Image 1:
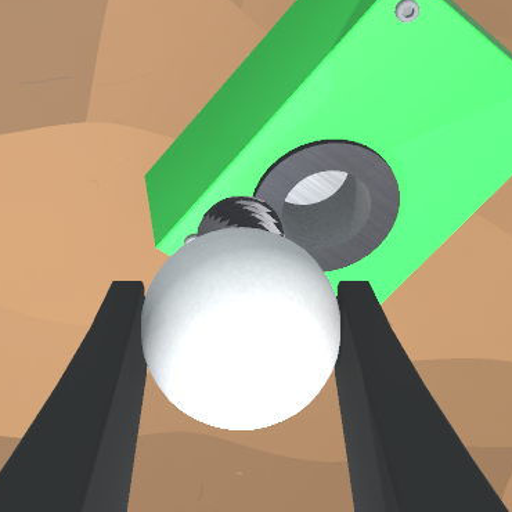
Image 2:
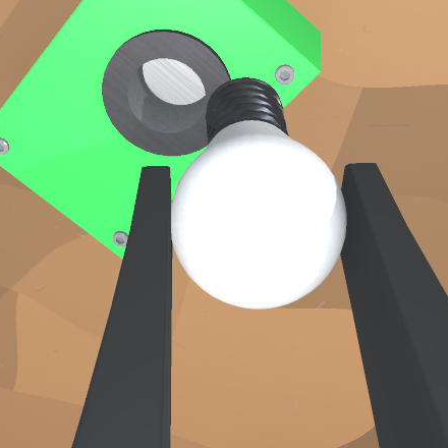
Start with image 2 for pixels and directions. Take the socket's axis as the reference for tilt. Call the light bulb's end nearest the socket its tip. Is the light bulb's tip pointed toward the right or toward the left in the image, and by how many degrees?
Toward the left, 12°
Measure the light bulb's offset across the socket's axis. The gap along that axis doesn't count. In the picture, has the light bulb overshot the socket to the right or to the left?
It has overshot to the right.
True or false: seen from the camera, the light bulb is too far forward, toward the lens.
True
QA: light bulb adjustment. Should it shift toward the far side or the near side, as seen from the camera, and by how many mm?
Far side, 5.8 mm
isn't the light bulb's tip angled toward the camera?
yes
